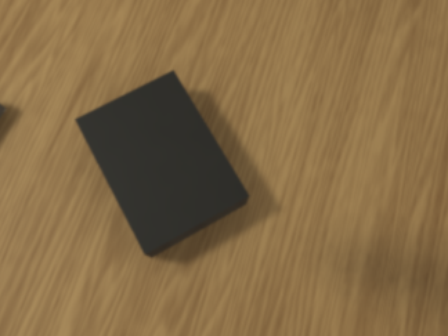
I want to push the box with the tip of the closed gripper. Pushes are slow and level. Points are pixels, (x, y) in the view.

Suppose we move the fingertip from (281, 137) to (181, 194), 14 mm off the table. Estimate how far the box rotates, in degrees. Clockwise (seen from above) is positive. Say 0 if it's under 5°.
33
